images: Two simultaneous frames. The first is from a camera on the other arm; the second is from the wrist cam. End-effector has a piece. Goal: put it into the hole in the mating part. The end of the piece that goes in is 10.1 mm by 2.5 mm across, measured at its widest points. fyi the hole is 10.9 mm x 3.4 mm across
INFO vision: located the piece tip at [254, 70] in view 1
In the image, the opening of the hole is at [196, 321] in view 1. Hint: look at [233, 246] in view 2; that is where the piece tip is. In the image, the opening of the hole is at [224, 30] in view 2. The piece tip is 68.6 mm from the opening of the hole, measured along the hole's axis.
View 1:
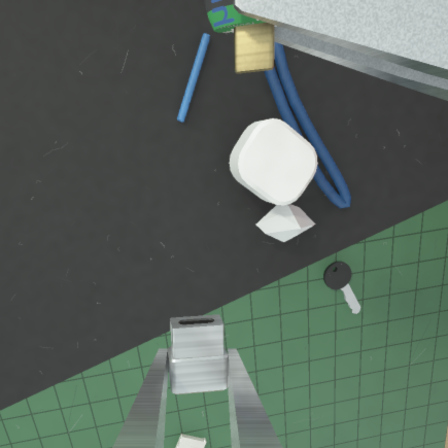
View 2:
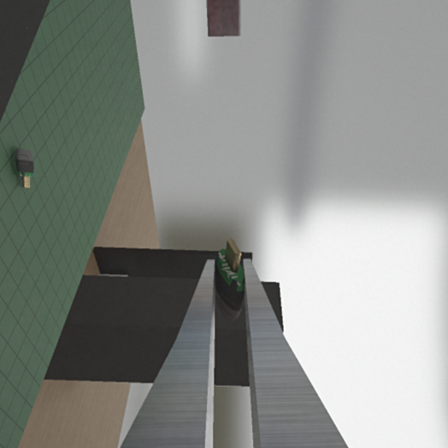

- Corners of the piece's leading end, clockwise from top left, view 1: [235, 71], [272, 67], [273, 69], [236, 73]
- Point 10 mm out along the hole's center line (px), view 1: [195, 292]
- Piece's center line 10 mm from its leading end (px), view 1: [253, 23]
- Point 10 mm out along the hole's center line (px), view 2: [224, 67]
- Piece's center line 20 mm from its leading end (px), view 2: [228, 282]
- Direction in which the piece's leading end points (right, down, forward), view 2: [0.11, -0.73, -0.67]
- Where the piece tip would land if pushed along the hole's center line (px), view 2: [232, 42]
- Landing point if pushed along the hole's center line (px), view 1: [246, 320]
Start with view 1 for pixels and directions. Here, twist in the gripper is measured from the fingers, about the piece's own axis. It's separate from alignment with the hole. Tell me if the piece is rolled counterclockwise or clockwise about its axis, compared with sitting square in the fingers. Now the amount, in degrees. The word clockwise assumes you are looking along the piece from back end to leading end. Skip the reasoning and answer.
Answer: 21° clockwise
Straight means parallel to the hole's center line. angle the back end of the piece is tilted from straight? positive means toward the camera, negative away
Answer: -7°
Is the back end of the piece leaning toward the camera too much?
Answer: No
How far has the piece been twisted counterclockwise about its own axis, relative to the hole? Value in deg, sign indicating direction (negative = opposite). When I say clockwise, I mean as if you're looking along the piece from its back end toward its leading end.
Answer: -20
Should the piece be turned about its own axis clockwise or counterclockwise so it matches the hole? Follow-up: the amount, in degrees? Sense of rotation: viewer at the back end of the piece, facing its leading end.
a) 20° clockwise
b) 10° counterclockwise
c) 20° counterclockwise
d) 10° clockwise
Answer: c
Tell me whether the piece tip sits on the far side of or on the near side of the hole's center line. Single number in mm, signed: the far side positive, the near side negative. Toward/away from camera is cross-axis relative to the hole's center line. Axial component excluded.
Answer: 1.0
